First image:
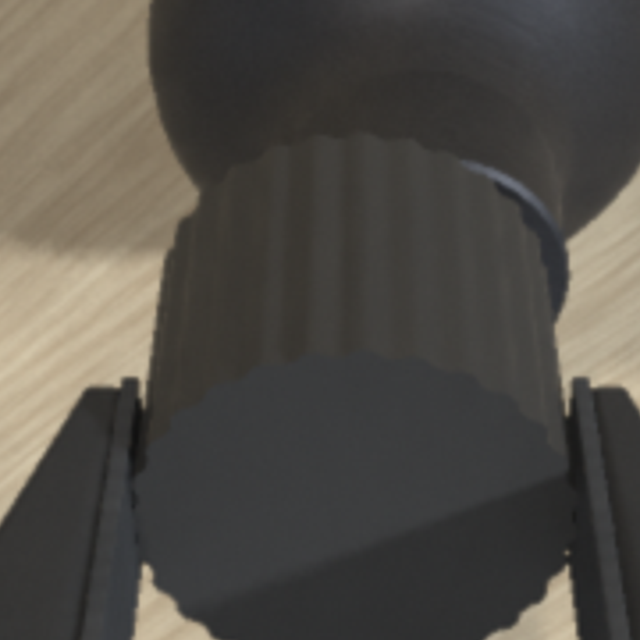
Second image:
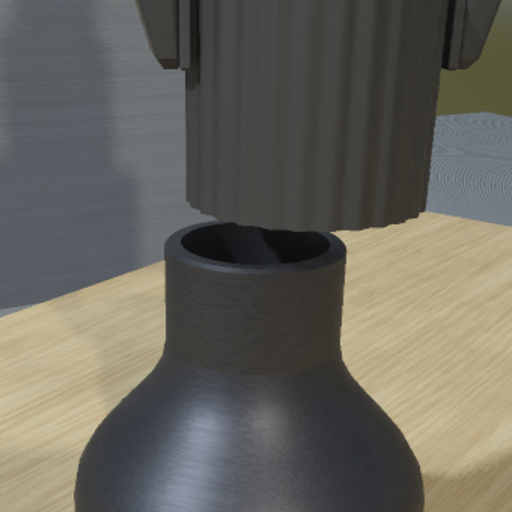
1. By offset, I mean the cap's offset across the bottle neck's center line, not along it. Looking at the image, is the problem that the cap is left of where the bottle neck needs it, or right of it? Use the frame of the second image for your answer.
It's right of it.
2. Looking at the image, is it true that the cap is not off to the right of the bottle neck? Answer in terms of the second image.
No
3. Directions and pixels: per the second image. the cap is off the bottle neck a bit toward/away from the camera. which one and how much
toward, 2.4 mm
